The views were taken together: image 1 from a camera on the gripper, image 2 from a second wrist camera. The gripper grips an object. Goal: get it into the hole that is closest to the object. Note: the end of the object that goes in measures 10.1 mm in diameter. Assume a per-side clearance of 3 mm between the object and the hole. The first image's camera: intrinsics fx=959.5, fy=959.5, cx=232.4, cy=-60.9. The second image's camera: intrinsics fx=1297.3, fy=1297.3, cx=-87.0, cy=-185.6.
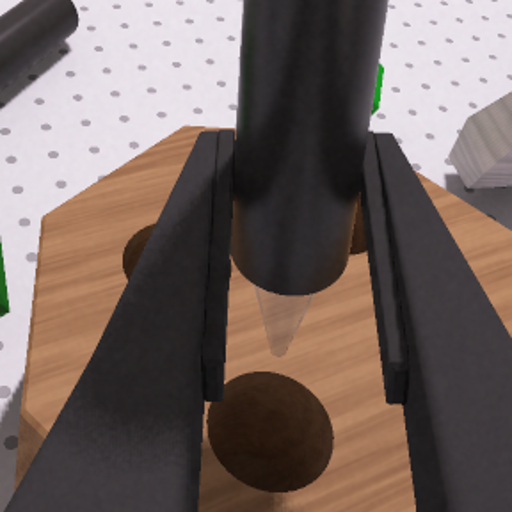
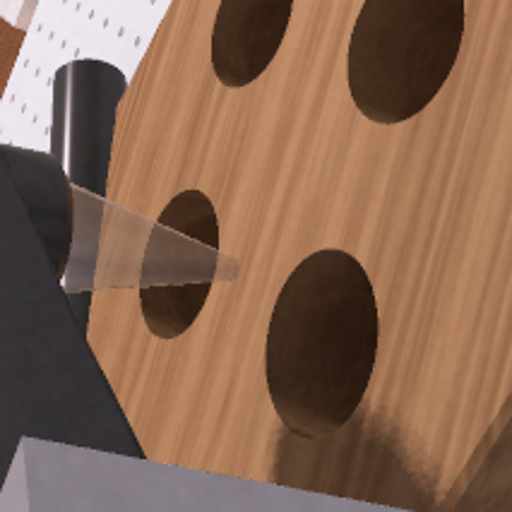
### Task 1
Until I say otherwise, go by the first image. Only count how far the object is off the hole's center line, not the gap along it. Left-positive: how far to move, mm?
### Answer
-1.7 mm
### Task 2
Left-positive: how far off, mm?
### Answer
1.7 mm
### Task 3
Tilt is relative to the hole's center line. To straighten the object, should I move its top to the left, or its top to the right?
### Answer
Top to the right
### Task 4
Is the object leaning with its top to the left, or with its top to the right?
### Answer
Top to the left
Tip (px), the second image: (233, 269)
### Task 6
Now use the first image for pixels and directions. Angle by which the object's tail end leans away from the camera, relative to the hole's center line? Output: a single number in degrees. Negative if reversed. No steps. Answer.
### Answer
-4
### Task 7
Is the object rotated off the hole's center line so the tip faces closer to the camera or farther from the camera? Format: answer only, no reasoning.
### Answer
Farther
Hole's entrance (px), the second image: (318, 340)
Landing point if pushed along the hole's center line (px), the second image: (294, 289)
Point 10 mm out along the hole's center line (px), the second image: (220, 308)
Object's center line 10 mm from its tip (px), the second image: (133, 250)
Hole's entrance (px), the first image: (270, 428)
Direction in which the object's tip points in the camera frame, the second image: [0.95, 0.24, 0.21]
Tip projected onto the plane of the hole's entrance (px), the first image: (269, 383)
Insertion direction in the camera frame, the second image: [0.91, 0.36, 0.20]
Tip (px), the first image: (278, 349)
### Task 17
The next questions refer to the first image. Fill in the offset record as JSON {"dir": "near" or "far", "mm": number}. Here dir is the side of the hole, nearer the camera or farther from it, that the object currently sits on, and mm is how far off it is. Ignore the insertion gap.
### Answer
{"dir": "far", "mm": 6.1}
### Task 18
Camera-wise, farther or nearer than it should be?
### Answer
Farther
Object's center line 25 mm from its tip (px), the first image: (292, 212)
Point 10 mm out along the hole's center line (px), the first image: (284, 377)
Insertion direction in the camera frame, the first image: [-0.15, 0.86, 0.48]
